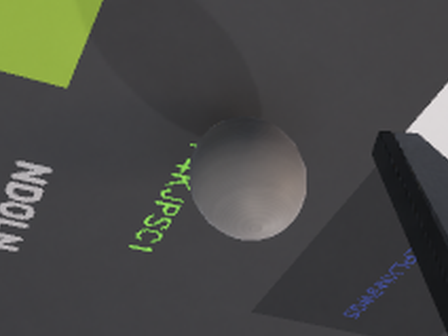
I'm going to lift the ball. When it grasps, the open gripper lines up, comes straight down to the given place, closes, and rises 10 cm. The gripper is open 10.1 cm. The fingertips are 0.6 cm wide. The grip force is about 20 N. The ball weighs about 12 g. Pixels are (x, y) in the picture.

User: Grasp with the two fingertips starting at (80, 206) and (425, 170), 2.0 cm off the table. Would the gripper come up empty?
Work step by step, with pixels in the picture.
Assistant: Way in: clear.
The fingers overlap it by 1.4 cm from their tips.
Width at the pads: 3.2 cm
Once gripped, the pads press on it about 10° from head-on.
Weight: about 12 g
Center of mass: (246, 176), 0.2 cm horizontally from the middle of where it's gripped
The pads can hold that.
Answer: No
